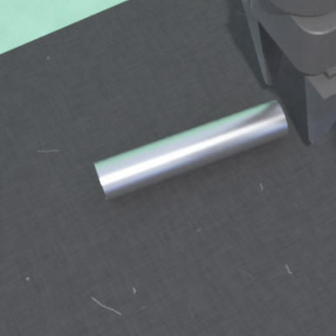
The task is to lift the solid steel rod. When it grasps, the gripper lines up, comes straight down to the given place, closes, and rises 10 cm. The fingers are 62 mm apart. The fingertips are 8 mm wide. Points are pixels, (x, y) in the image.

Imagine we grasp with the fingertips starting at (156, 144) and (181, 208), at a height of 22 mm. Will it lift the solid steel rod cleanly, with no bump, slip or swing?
No.
